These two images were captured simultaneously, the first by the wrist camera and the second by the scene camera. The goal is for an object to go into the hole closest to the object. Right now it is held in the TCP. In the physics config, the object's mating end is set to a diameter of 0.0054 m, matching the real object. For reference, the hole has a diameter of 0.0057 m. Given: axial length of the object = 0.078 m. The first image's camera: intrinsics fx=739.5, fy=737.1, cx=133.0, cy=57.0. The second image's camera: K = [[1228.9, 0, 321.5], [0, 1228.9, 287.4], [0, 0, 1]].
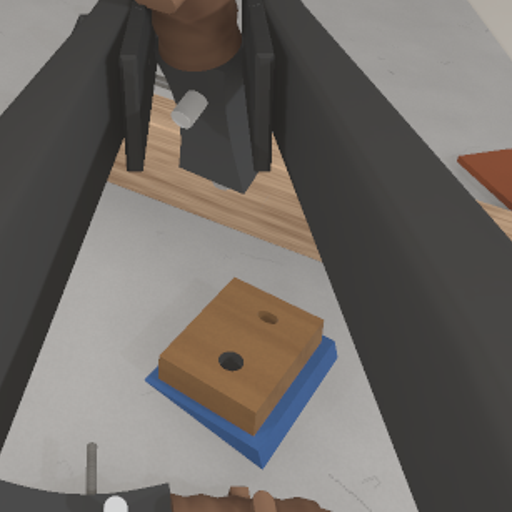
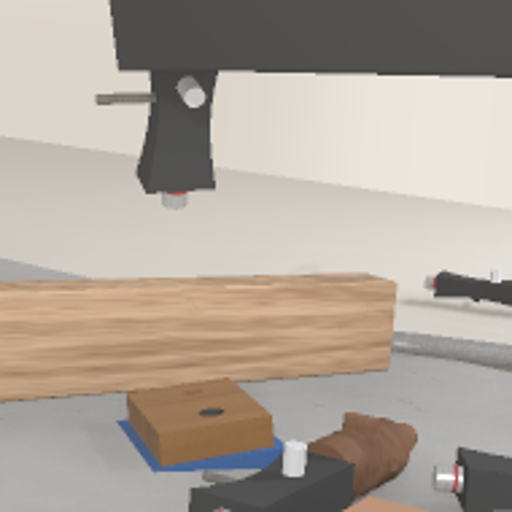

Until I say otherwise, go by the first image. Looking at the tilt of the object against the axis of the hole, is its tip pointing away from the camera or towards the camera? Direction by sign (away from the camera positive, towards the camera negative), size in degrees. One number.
20

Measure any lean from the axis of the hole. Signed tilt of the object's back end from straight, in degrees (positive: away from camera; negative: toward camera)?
-20°

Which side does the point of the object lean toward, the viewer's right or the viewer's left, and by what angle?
The viewer's right, 8°

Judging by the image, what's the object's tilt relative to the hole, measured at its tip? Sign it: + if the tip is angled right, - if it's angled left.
8°

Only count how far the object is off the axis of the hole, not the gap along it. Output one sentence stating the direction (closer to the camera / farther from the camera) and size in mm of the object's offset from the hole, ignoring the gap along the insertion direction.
The object is 2.6 mm farther from the camera.

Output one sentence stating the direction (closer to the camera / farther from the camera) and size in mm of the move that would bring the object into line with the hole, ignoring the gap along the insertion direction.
Move it 2.6 mm closer to the camera.
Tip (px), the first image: (225, 179)
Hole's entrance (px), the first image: (231, 361)
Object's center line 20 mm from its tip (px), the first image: (213, 114)
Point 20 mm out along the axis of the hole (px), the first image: (235, 292)
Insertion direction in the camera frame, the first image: [0.00, 0.91, 0.41]
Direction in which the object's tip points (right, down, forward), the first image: [0.19, 0.71, 0.67]
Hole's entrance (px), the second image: (211, 412)
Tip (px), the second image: (174, 203)
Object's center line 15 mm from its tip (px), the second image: (178, 138)
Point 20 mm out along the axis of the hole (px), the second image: (204, 323)
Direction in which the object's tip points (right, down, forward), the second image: [-0.12, 0.84, 0.52]
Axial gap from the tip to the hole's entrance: 46.5 mm
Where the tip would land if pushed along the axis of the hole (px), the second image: (191, 415)
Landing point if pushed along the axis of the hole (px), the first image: (215, 350)

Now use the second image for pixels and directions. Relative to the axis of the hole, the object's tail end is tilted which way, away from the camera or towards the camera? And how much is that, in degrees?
21° towards

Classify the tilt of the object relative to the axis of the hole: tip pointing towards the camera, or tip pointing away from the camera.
Away

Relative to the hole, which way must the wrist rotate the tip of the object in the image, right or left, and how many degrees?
Right, 8 degrees
